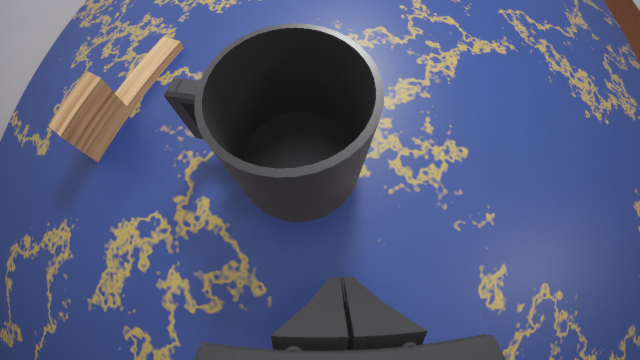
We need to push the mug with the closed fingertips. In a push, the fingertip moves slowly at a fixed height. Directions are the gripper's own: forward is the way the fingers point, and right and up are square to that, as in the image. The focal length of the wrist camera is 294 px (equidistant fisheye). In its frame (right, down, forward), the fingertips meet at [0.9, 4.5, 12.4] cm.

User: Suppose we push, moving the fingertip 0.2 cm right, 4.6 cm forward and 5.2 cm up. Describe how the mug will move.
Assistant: It slides, and turns counterclockwise by about 20° (seen from above).

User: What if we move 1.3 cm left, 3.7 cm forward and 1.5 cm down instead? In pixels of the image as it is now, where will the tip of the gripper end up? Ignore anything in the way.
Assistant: [313, 256]

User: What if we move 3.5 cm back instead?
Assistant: [346, 345]

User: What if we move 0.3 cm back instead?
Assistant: [340, 286]

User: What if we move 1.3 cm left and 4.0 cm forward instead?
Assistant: [313, 233]

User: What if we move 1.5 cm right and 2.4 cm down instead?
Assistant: [369, 315]

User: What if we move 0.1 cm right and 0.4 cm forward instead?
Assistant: [343, 275]
